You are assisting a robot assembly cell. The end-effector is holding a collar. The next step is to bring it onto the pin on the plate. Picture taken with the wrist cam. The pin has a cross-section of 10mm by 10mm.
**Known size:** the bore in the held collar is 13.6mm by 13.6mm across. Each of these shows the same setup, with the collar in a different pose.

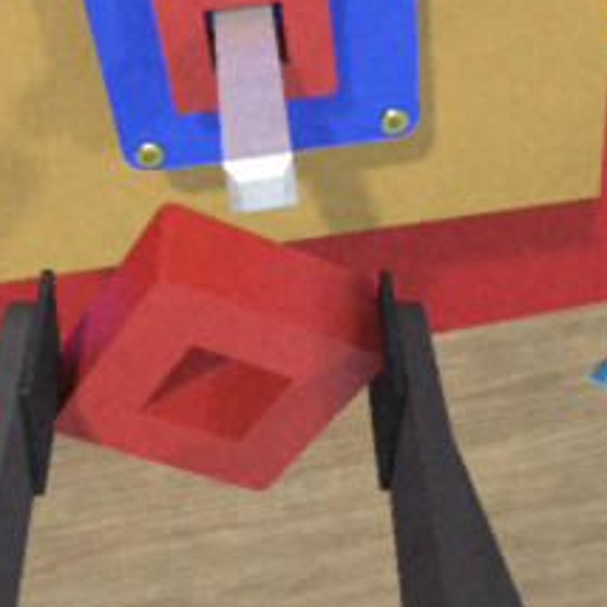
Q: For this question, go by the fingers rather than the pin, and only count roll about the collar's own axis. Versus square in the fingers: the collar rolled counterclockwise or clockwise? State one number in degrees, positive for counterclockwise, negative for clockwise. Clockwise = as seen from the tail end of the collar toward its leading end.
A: -27.5
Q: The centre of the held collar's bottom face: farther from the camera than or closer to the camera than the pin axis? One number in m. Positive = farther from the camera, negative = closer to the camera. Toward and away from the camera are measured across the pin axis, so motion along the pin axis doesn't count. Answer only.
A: -0.0022
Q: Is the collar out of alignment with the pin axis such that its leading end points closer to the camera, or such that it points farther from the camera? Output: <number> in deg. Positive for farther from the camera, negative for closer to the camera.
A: -0.1

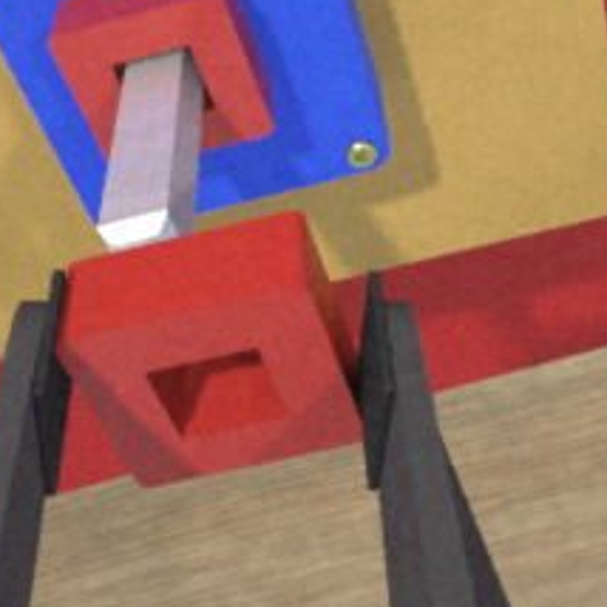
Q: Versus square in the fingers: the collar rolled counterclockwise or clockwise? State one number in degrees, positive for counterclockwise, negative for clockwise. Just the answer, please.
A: 18.4
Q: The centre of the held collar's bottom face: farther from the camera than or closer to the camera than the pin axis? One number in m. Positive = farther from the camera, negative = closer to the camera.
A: -0.0033
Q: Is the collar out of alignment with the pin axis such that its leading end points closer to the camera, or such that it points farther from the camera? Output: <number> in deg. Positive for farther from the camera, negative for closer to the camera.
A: -2.6
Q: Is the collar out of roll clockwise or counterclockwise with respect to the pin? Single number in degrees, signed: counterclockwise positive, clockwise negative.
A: -1.2
